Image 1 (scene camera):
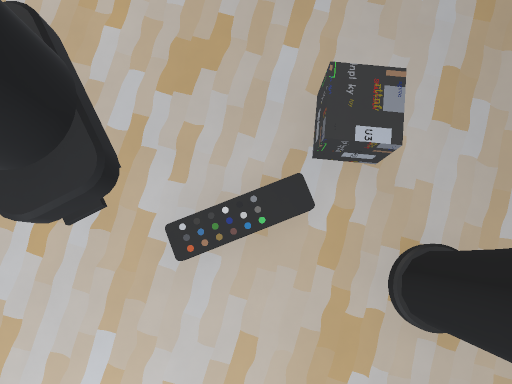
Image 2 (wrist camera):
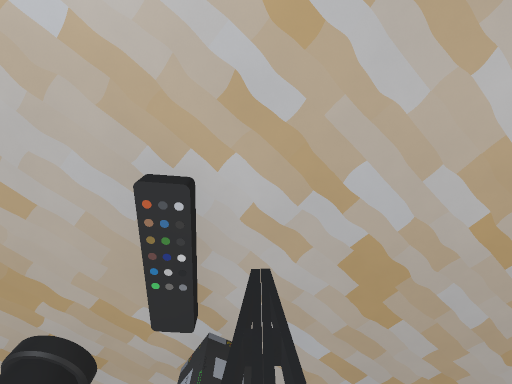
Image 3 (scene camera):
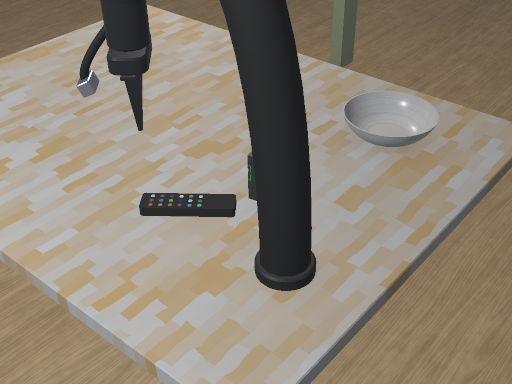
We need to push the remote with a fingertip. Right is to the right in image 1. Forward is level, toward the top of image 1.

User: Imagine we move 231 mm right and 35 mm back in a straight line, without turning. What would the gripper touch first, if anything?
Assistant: Nothing
